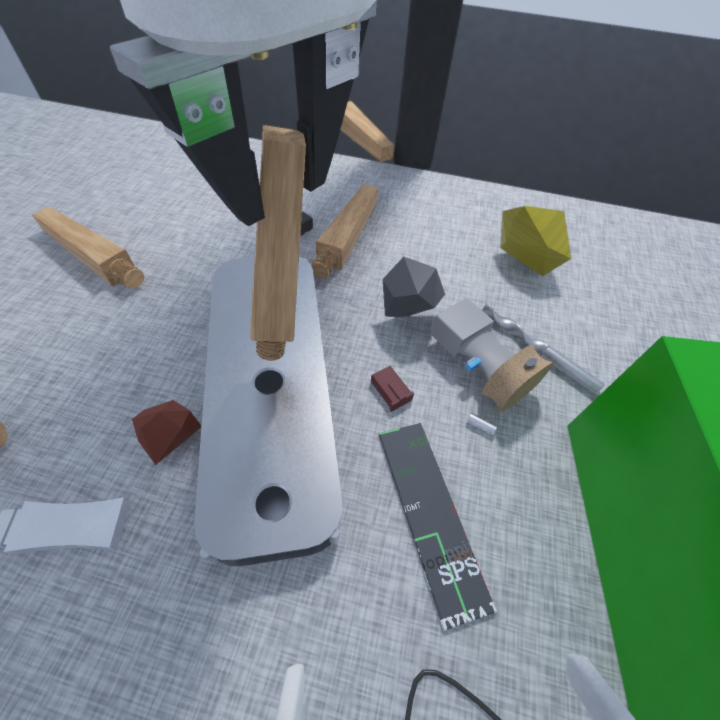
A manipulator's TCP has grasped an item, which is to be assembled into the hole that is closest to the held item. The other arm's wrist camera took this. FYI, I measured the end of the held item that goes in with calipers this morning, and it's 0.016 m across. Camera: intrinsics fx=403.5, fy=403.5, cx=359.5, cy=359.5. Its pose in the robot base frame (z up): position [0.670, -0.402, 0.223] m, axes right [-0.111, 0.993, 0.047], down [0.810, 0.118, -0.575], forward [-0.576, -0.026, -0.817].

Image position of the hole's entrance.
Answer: (268, 380)
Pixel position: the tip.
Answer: (270, 351)
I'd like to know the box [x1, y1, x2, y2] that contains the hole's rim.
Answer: [254, 369, 282, 393]
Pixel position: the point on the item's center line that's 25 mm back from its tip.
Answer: (272, 317)
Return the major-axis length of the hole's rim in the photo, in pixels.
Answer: 29
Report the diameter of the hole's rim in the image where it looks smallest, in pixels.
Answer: 24
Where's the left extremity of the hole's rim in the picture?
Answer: (254, 384)
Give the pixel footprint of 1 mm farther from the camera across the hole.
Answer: 1.4
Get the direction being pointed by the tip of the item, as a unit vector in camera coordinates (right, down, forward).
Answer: [-0.20, 0.69, 0.70]
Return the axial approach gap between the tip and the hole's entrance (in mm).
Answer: 19.2
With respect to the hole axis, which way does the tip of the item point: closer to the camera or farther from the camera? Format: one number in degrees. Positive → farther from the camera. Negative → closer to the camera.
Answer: -6
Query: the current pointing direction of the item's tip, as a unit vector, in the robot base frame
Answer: [0.18, -0.13, -0.97]
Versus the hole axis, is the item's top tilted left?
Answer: no
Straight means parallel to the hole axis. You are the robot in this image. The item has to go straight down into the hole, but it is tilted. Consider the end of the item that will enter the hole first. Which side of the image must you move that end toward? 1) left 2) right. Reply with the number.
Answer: 2
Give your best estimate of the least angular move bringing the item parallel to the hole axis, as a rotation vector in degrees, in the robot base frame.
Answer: [8, 10, 0]
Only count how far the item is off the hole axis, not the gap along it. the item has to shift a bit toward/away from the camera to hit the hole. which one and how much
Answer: toward, 6.1 mm
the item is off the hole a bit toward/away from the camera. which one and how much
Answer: away, 6.1 mm
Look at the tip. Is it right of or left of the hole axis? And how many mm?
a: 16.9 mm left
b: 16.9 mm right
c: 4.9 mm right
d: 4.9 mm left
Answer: c
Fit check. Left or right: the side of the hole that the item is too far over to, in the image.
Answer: Right
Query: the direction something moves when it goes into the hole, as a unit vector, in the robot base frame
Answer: [0.00, 0.00, -1.00]
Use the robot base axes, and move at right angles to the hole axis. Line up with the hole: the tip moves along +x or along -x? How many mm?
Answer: 7.6 mm +x
